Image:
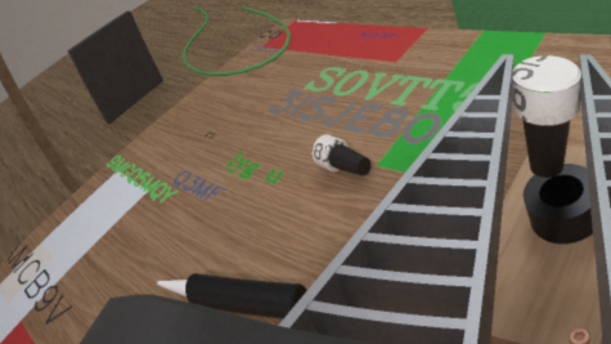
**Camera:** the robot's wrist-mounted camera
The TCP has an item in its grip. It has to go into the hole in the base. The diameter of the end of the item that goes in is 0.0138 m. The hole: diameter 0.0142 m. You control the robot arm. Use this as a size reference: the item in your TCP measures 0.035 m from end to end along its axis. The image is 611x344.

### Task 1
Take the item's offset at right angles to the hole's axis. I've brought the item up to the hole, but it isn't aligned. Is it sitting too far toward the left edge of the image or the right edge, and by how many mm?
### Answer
The left edge, 3 mm

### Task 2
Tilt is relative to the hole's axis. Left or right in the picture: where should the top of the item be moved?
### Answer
Left

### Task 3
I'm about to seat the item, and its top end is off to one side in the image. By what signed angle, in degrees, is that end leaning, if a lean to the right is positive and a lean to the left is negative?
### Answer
10°

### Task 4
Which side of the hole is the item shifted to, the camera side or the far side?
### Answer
The far side, 3 mm.

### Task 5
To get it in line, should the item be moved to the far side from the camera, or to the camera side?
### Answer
To the camera side, 3 mm.

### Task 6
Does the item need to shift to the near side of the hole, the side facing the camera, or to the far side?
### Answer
near

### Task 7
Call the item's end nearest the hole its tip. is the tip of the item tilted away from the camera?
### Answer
no

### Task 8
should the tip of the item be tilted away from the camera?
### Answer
yes
